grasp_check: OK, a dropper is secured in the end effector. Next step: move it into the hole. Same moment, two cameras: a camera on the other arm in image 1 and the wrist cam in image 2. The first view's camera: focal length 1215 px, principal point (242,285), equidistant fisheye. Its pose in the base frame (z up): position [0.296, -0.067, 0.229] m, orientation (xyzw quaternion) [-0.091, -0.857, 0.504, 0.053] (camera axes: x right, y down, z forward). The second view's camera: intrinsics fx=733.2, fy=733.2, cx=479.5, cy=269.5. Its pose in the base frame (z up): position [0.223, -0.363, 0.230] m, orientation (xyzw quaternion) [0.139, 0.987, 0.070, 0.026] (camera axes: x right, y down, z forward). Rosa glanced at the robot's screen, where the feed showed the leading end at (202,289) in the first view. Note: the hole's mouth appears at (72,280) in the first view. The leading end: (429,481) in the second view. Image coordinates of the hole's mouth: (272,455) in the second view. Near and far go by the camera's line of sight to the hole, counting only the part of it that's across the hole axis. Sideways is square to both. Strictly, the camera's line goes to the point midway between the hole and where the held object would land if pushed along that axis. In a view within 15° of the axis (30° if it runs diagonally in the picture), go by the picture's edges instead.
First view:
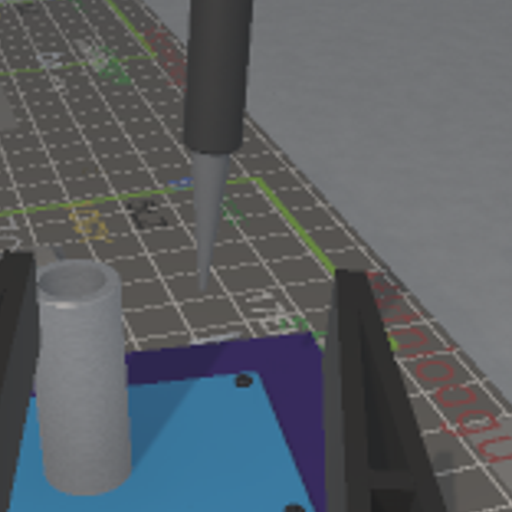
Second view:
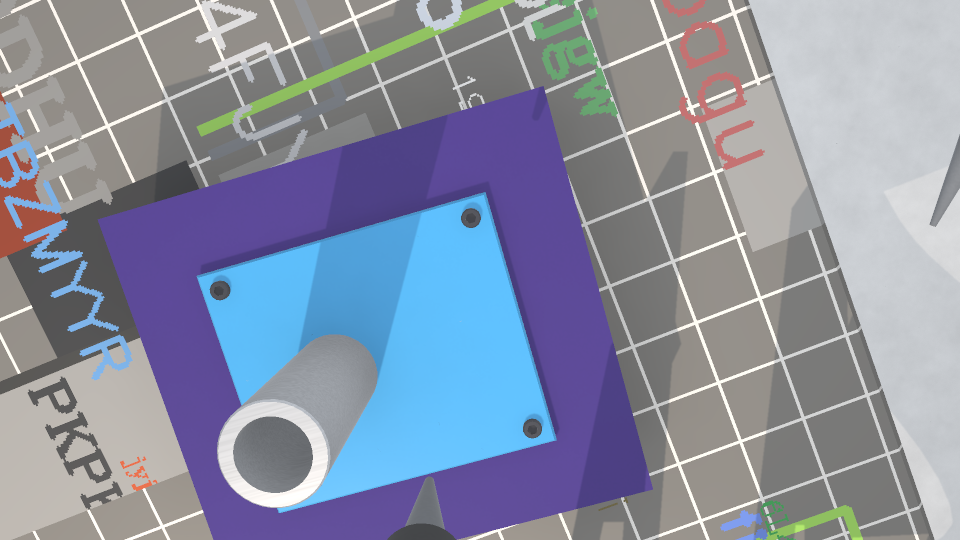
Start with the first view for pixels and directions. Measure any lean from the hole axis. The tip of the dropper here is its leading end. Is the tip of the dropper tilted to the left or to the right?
The tip is tilted to the left.

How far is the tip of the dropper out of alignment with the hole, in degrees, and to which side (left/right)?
4.6 degrees, left

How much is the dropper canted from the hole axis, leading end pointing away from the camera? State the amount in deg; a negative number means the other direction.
-3.5

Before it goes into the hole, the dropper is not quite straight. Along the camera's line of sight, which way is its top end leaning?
Away from the camera

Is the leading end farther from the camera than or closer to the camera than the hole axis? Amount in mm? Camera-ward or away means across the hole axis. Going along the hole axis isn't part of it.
9.8 mm closer

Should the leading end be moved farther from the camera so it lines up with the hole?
Yes

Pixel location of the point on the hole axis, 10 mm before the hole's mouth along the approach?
(69,243)

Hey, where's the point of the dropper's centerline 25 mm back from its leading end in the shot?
(209,187)

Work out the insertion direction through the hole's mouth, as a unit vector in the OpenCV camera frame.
[0.00, 0.87, 0.49]

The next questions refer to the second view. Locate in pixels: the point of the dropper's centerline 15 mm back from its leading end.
(426,511)

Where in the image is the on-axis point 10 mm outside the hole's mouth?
(256,476)

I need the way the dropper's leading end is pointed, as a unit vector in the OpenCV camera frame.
[-0.04, -0.07, 1.00]

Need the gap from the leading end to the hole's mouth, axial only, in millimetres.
1.4

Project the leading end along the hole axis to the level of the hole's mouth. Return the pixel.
(430,477)

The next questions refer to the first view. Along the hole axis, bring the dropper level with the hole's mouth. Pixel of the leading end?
(202,294)
